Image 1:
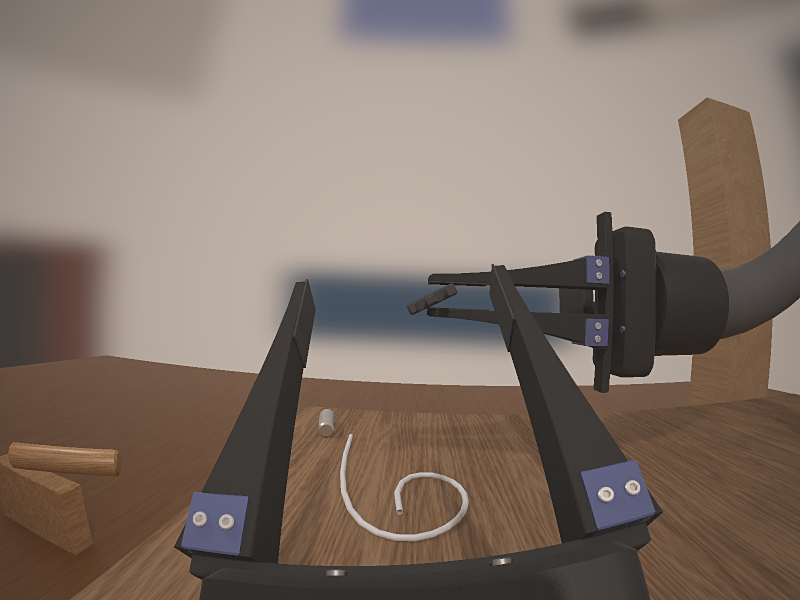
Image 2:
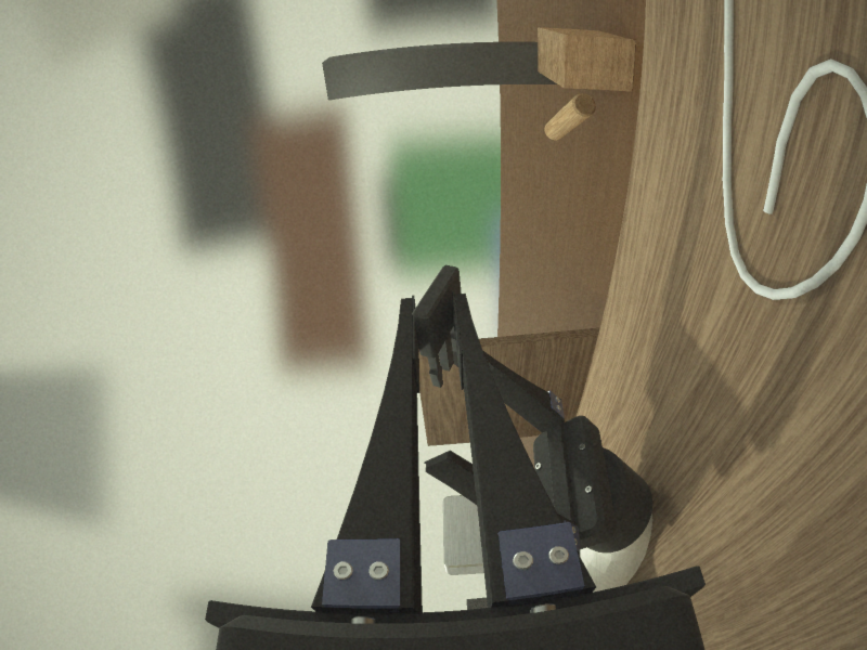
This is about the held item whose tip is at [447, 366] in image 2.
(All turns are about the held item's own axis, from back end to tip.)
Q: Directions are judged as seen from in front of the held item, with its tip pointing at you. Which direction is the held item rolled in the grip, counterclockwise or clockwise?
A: counterclockwise

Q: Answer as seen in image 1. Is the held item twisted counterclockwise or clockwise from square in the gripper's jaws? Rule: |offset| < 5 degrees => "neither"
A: counterclockwise

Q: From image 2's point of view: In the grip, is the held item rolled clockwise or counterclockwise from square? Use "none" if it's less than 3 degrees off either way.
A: clockwise

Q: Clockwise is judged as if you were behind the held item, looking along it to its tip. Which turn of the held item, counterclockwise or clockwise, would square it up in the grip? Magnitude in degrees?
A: 27.1 degrees counterclockwise
